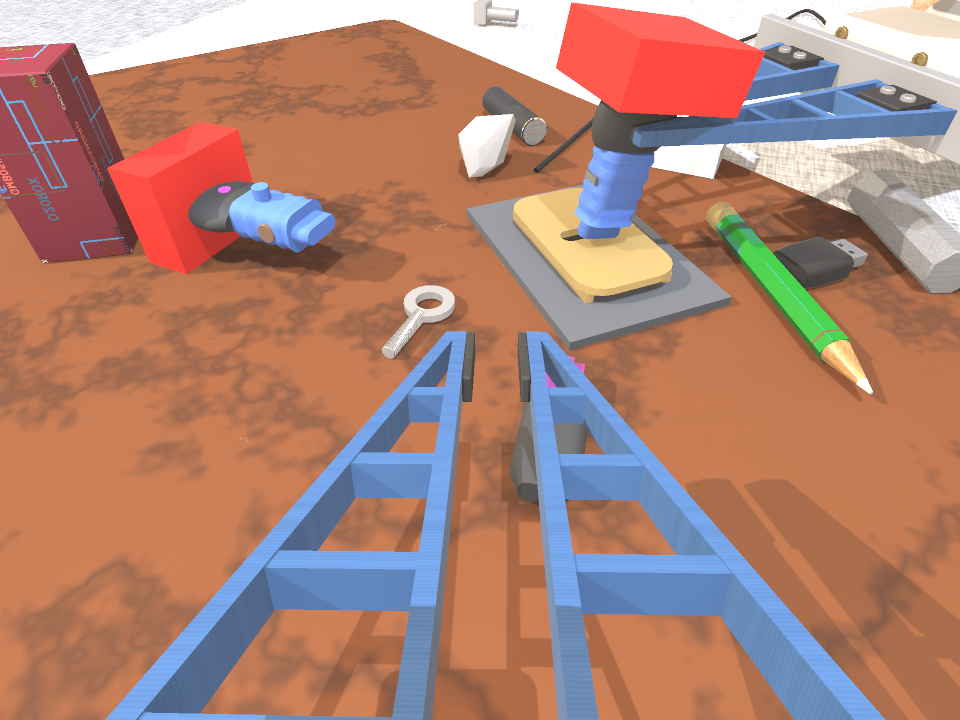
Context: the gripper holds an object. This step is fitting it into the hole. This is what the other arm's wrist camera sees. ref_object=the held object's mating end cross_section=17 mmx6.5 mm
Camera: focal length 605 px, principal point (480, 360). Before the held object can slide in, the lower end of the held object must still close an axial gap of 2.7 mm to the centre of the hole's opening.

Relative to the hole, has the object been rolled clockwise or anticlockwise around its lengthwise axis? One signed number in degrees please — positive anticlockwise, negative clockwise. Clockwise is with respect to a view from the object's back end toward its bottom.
0
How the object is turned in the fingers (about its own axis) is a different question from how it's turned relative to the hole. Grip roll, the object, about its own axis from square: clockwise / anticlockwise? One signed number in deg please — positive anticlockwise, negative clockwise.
0
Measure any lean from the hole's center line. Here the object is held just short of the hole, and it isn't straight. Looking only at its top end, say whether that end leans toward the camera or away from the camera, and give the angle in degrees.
Away from the camera, 5°
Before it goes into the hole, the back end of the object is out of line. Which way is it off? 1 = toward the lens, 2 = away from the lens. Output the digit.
2
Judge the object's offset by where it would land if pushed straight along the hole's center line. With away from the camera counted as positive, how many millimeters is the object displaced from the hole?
-5 mm
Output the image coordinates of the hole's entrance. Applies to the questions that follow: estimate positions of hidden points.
(582, 232)
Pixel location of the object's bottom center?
(597, 234)
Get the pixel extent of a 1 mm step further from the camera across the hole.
1.4
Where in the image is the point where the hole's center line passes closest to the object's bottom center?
(583, 226)
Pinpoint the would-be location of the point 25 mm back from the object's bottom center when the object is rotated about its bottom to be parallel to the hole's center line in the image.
(606, 170)
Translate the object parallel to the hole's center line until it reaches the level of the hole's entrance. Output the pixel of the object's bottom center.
(596, 240)
